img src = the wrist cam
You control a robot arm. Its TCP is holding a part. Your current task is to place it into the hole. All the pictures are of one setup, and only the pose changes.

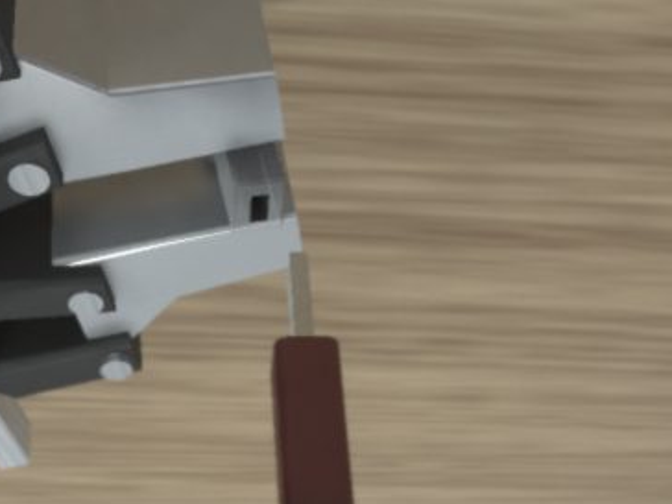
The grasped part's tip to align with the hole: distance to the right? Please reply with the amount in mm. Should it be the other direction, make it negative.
-2.4
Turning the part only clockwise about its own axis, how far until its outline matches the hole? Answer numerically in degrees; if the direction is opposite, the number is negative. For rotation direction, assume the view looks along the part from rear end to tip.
0
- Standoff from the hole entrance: 11.4 mm

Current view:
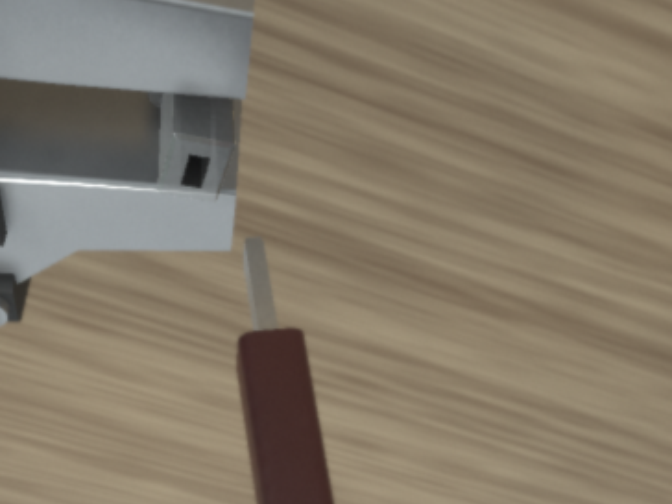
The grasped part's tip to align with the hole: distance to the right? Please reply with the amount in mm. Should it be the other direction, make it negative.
-5.7
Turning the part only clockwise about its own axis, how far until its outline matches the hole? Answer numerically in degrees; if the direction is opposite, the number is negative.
+13
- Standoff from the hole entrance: 2.2 mm

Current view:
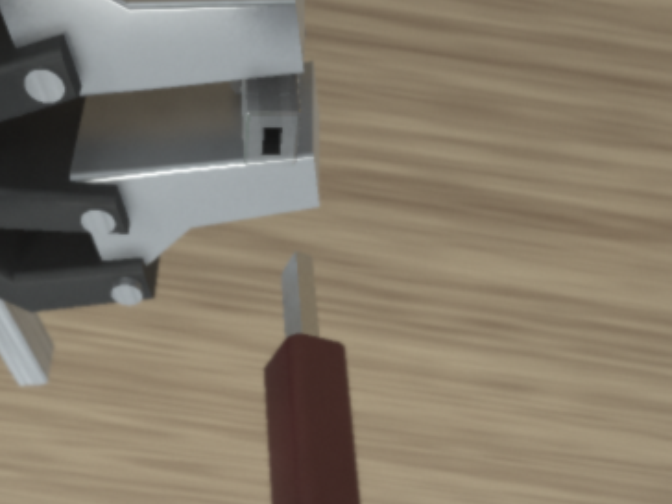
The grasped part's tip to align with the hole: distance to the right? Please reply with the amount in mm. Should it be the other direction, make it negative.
-1.8
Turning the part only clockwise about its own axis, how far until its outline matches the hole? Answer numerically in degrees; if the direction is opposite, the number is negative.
-20
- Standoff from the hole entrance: 17.0 mm

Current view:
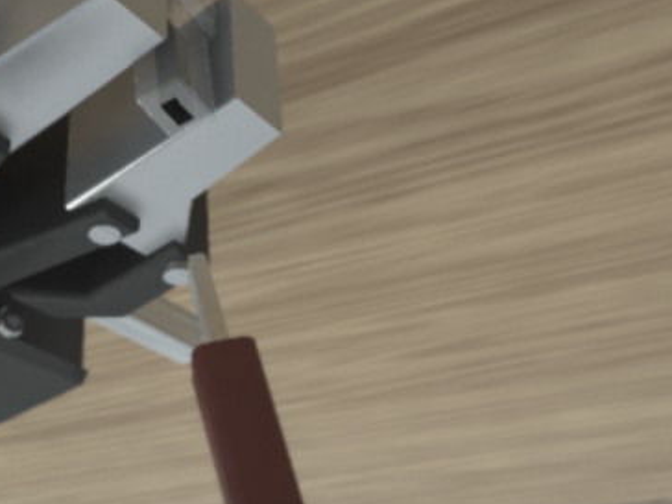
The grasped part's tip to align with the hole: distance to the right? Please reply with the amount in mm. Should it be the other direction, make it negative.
-0.5
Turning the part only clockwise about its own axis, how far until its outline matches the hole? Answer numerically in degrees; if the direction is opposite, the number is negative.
-32
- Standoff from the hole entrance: 21.4 mm

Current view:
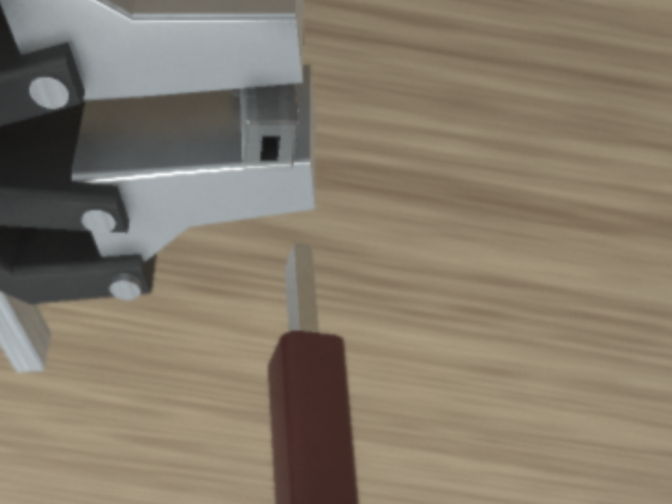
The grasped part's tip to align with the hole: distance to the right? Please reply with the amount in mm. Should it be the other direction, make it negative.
-2.4
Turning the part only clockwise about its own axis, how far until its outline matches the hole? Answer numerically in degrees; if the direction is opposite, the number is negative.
-9
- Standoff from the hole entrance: 18.5 mm

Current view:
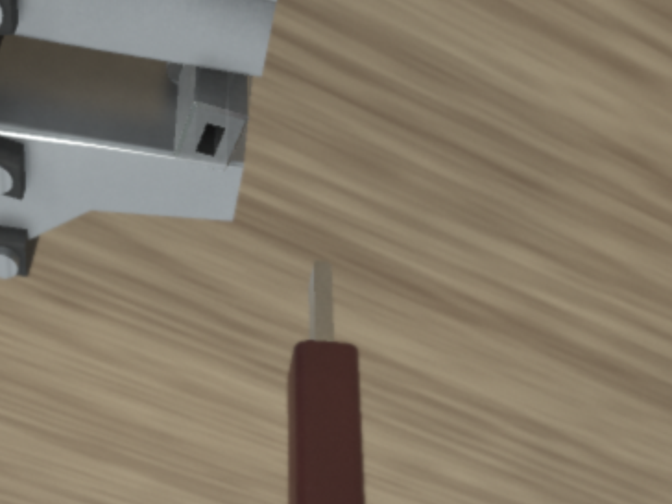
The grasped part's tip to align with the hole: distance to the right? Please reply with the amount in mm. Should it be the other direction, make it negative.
-11.7
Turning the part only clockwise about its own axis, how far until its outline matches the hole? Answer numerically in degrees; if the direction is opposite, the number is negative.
+15
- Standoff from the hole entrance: 10.8 mm

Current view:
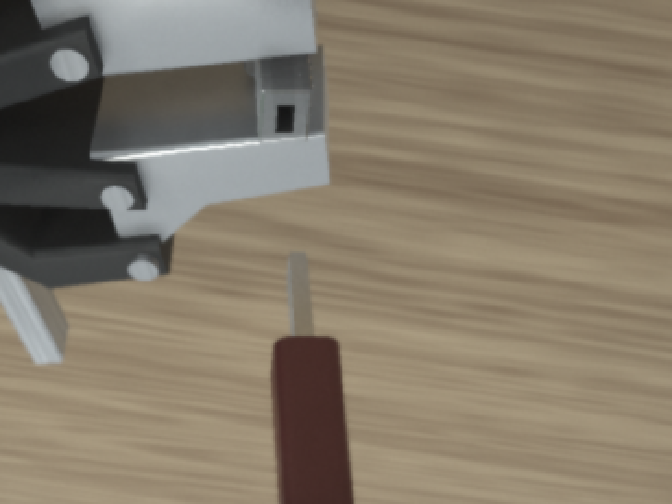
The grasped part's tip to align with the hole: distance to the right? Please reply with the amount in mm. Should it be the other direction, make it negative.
0.0
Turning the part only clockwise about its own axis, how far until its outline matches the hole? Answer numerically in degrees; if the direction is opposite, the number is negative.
0
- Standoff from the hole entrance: 23.3 mm

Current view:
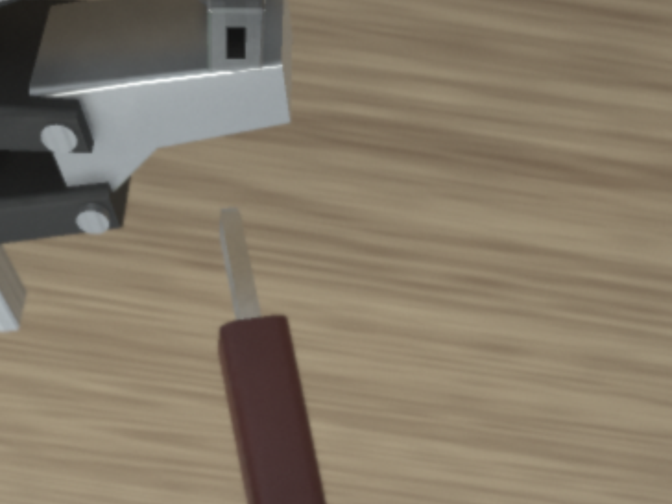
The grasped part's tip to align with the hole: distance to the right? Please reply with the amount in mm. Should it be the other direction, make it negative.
+1.4
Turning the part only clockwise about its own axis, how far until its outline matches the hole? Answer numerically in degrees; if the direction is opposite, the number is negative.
0
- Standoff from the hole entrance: 23.8 mm
